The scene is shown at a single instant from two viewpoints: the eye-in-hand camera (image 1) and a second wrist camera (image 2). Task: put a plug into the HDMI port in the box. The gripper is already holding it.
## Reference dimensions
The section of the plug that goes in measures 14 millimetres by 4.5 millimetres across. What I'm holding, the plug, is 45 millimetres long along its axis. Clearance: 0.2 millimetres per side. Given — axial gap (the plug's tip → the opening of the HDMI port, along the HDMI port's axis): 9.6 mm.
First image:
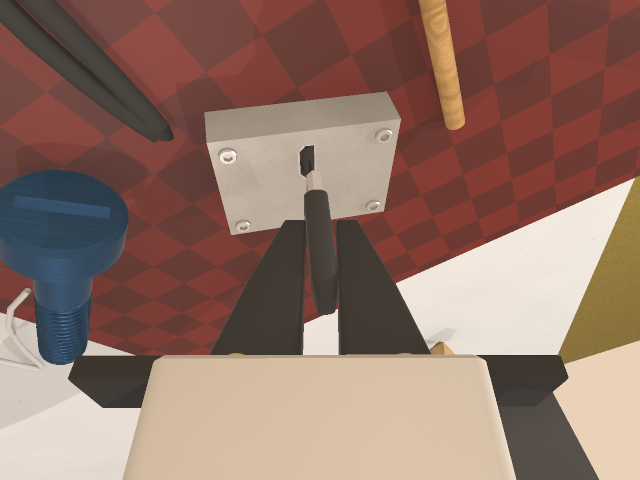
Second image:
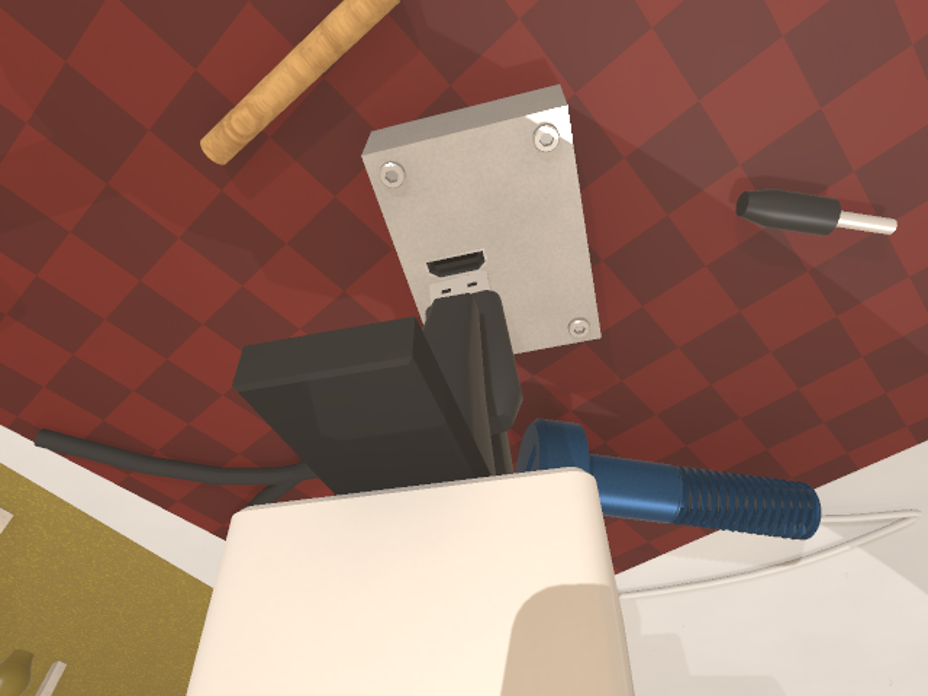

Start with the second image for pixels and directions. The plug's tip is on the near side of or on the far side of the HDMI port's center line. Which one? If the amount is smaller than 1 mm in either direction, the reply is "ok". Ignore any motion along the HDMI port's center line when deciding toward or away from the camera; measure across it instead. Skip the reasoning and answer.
ok
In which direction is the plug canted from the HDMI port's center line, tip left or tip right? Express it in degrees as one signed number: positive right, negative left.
-7
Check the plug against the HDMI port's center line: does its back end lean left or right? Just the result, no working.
right
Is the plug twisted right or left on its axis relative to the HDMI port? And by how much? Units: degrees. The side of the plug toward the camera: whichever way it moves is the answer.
0°
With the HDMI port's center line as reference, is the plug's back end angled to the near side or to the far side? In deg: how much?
4° to the far side
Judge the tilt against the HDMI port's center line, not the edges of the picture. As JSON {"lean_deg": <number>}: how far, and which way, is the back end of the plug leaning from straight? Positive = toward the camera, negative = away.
{"lean_deg": -4}
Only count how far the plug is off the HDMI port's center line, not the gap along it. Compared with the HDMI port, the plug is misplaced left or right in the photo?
Right
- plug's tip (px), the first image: [313, 184]
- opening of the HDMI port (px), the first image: [307, 162]
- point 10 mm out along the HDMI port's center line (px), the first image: [312, 182]
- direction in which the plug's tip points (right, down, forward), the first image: [-0.11, -0.85, 0.52]
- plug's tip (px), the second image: [459, 284]
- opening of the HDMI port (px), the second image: [456, 265]
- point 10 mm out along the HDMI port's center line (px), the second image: [455, 286]
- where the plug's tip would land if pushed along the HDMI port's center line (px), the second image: [461, 263]
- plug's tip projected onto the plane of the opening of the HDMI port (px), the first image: [307, 164]
